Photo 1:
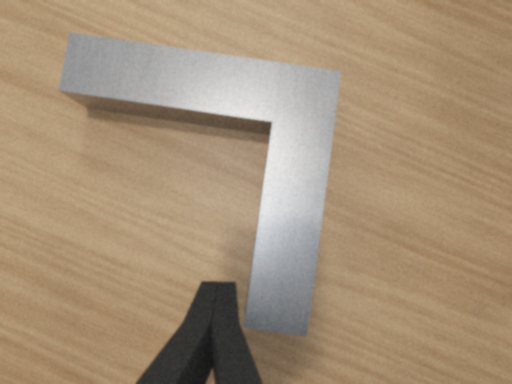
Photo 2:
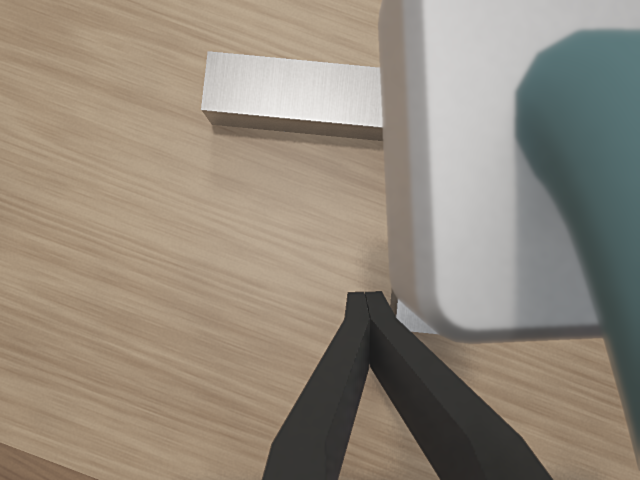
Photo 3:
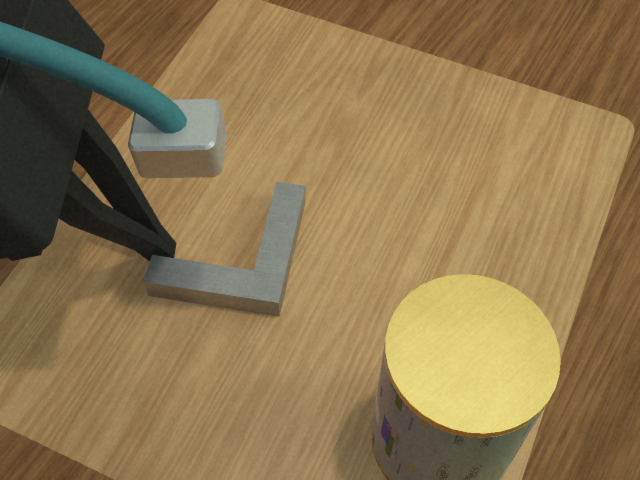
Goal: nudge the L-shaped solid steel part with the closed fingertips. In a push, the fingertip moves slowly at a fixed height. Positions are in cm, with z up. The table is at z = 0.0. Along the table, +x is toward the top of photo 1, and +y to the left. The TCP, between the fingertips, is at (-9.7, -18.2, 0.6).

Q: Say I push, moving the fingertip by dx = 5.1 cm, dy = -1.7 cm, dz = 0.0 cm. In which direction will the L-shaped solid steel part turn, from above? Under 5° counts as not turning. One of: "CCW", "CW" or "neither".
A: CCW
